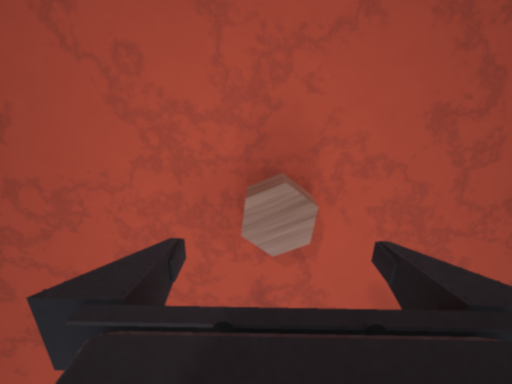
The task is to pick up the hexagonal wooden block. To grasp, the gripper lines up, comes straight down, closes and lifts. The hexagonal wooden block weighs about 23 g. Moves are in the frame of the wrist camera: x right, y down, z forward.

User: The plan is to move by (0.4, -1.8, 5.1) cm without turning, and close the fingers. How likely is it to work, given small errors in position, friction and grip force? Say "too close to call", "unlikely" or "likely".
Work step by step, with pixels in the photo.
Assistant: Open fingertips: (214, 201) and (339, 203)
Their height above the table: 1.3 cm
Way in: clear.
The fingers overlap it by 0.9 cm from their tips.
Width at the pads: 4.5 cm
Once gripped, the pads press on it head-on.
Weight: about 23 g
Center of mass: (277, 214), 0.9 cm horizontally from the middle of where it's gripped
The pads can hold that.
Answer: likely
